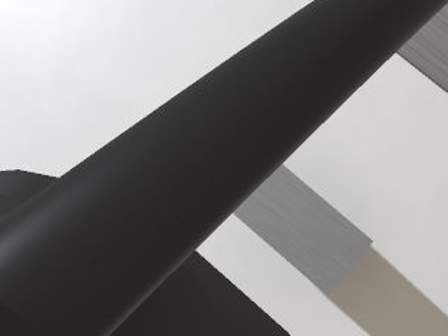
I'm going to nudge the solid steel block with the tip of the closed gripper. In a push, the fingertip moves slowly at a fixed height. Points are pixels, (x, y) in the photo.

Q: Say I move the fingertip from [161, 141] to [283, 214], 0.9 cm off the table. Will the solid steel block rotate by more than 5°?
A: No
